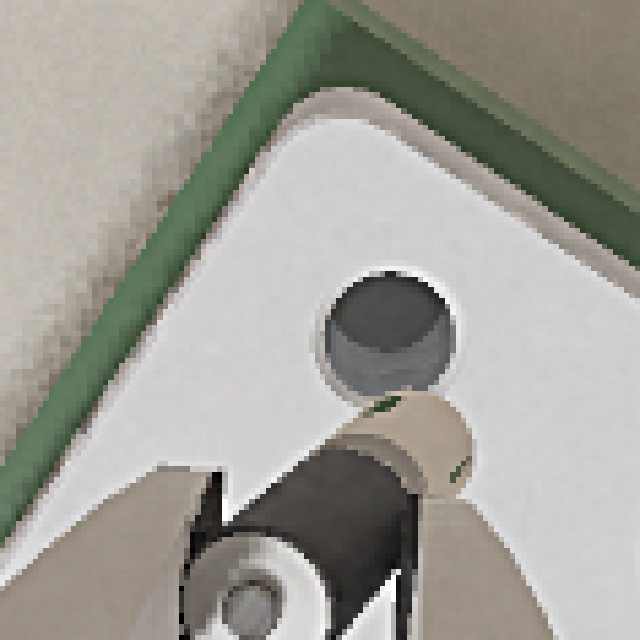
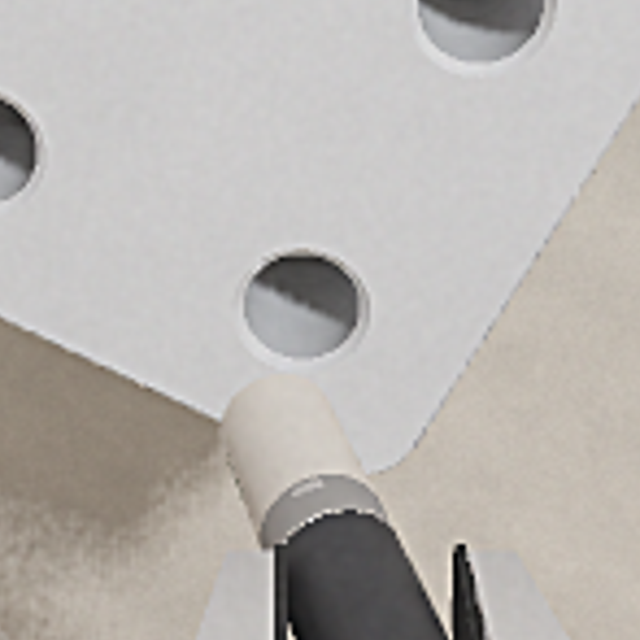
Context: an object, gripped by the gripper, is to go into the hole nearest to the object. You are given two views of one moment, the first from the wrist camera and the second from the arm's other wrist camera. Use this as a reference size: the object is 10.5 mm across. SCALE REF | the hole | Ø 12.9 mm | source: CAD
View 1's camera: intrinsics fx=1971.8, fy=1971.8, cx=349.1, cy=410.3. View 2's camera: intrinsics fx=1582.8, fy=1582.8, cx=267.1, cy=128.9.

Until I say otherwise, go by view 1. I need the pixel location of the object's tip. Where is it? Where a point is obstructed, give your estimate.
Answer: (413, 450)
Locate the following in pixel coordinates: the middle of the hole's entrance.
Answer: (390, 339)
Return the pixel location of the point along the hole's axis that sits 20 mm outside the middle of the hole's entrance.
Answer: (394, 385)
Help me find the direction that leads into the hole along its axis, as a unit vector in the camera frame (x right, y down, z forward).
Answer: [0.00, -0.23, 0.97]
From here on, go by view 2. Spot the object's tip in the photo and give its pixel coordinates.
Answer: (275, 423)
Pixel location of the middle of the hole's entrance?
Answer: (301, 311)
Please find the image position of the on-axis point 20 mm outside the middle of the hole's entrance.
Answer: (297, 404)
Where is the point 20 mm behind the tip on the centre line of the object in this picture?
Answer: (330, 549)
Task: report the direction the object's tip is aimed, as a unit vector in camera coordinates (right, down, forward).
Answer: [-0.22, -0.33, 0.92]
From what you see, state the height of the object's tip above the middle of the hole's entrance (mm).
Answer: 29
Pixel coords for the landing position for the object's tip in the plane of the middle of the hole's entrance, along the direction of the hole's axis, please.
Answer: (285, 284)
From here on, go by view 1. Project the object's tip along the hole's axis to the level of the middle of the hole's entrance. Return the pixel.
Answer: (404, 374)
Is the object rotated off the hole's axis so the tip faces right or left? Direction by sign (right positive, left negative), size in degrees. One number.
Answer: 15
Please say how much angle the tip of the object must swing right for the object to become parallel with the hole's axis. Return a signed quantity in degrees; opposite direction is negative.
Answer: -15
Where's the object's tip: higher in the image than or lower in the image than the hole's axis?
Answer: lower
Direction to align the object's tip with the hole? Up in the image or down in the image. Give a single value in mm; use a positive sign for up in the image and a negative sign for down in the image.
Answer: 3
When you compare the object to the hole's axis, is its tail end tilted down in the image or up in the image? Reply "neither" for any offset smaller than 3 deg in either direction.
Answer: neither
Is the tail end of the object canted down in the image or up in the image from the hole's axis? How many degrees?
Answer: 1 deg up
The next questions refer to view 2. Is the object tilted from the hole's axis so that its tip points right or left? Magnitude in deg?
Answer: 15 deg left
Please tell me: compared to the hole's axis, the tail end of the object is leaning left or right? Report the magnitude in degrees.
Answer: 15 deg right
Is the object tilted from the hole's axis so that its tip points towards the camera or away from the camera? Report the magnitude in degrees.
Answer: 1 deg away
